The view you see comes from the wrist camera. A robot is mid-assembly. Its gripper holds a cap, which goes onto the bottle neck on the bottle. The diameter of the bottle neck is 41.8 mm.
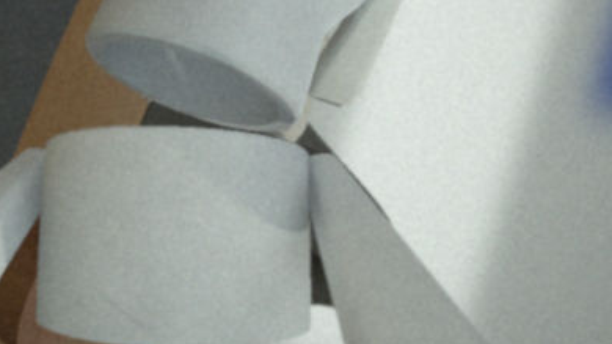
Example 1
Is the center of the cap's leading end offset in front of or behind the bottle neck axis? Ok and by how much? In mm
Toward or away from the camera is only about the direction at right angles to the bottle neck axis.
In front, 0.6 mm

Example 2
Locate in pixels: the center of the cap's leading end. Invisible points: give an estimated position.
[176, 155]

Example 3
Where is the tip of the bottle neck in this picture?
[188, 88]

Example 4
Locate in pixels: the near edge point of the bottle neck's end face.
[200, 52]

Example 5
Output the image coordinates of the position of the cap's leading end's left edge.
[48, 146]

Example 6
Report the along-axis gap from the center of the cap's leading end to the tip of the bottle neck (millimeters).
12.5 mm

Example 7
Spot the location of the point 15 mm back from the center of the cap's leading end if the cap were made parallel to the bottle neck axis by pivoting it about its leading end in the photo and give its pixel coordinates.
[147, 235]

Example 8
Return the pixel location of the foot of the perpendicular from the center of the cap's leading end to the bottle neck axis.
[164, 151]

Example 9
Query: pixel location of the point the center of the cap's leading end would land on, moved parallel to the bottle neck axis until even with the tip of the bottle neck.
[200, 91]

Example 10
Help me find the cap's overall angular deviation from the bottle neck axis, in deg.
18°
